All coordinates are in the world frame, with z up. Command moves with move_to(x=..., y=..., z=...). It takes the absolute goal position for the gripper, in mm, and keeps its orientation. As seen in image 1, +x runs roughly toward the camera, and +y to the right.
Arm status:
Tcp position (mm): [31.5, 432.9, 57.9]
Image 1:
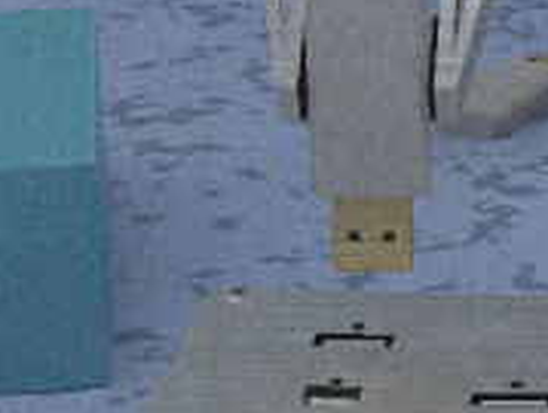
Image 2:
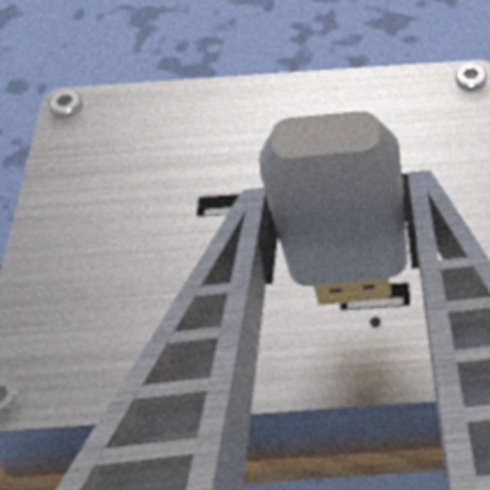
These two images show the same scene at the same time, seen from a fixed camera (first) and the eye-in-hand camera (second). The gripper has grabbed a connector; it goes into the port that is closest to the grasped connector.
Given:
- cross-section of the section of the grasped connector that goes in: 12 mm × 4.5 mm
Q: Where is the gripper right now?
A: [31.5, 432.9, 57.9]
